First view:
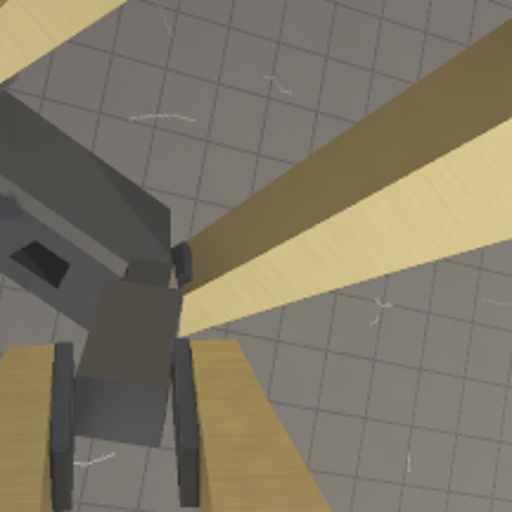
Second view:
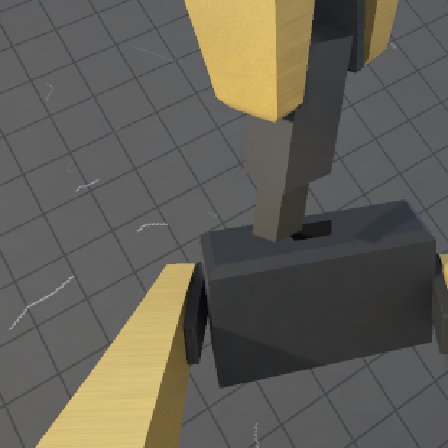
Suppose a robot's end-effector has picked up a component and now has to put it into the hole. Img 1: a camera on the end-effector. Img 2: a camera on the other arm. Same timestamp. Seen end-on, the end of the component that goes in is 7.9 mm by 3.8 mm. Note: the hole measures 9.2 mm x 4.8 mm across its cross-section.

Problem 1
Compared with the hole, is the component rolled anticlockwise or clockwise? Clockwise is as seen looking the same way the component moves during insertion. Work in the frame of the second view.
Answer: anticlockwise
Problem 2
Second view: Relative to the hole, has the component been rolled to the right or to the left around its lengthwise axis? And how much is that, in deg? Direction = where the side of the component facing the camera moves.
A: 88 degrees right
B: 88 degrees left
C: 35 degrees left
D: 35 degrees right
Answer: D
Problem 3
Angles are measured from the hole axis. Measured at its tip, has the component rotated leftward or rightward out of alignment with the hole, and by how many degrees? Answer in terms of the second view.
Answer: Leftward, 9°
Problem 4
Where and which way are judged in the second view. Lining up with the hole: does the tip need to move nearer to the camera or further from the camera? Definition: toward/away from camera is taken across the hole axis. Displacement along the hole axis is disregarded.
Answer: further
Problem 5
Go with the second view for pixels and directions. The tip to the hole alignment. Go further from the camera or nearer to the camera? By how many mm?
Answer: 16.5 mm further
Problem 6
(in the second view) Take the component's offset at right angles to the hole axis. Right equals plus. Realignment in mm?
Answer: 4.9 mm
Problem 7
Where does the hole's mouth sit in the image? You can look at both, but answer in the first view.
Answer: [42, 262]
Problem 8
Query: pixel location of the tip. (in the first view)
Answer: [151, 272]
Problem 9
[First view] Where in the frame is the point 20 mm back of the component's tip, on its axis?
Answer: [131, 354]
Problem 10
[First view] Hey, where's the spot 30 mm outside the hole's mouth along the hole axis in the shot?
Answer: [22, 405]
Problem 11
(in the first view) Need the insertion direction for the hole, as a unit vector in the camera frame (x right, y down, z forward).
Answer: [0.01, -0.44, 0.90]
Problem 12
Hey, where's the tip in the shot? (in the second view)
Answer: [279, 231]
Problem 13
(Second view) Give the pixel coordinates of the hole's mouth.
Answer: [310, 230]
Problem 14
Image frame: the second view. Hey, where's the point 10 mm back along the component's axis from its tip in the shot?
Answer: [287, 172]
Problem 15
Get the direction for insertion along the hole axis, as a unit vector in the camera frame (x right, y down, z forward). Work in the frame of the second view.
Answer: [0.01, 0.92, 0.40]
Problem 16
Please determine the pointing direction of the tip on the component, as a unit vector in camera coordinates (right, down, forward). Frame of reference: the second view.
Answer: [-0.15, 0.92, 0.37]
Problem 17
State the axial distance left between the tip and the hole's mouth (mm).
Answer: 11.1
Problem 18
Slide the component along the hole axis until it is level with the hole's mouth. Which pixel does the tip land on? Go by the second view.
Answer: [283, 291]
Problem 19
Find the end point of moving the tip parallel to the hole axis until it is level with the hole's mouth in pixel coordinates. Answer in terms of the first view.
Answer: [151, 226]
